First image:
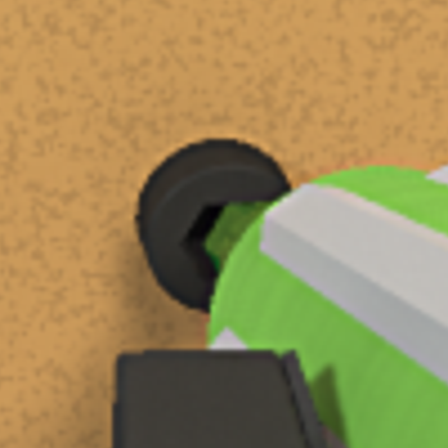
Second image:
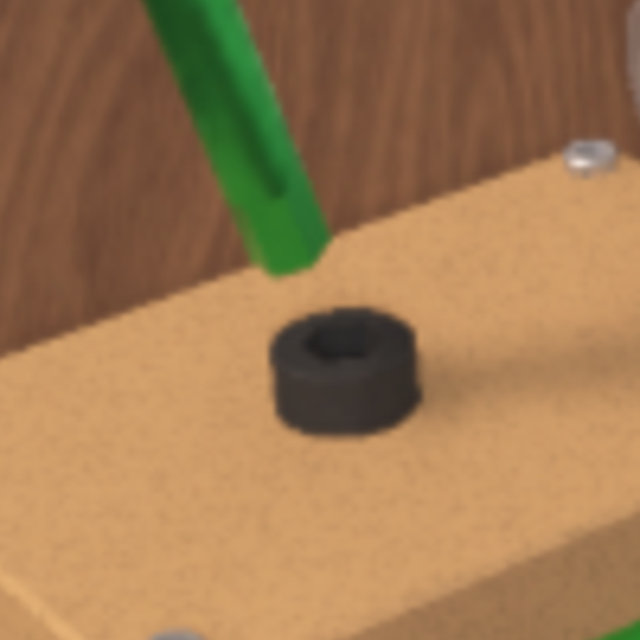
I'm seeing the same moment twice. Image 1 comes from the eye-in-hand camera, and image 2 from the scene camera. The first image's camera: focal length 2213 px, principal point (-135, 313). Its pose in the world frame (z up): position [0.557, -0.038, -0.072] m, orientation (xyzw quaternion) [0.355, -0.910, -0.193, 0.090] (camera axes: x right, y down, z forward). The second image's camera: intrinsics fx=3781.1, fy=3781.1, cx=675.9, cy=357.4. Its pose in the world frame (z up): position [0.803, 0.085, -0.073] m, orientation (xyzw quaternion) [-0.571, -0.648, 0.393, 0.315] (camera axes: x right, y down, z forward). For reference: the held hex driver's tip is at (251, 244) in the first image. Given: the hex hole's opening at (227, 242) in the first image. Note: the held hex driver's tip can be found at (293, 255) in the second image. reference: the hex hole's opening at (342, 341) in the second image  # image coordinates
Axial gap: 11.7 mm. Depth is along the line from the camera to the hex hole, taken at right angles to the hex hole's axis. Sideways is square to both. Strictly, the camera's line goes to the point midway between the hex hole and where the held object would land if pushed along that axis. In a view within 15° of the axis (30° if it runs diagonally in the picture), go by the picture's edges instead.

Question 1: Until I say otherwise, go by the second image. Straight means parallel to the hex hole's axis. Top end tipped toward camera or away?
toward

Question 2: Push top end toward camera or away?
away

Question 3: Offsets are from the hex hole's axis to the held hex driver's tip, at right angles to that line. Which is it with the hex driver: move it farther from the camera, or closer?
Move it farther from the camera, 2.4 mm.

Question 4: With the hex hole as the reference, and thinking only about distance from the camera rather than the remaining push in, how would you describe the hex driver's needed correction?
Further from the camera

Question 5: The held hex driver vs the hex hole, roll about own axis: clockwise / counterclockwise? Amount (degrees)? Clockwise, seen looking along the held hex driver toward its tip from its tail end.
Clockwise, 2.2°

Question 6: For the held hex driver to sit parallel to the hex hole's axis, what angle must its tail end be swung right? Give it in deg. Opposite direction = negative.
13.3
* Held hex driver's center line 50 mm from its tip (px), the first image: (376, 333)
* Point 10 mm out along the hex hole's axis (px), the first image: (247, 285)
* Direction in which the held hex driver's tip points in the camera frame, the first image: [0.01, -0.15, 0.99]
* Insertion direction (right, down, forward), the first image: [-0.03, -0.42, 0.91]
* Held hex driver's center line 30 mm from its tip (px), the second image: (196, 18)
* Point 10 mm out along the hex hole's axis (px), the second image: (334, 255)
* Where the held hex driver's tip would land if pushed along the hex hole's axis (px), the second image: (304, 356)
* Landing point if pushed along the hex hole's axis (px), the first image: (228, 195)

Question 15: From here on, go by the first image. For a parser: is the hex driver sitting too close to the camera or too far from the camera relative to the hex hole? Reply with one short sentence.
It is too close to the camera.

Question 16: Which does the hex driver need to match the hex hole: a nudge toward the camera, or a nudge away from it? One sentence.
It needs a nudge away from the camera.
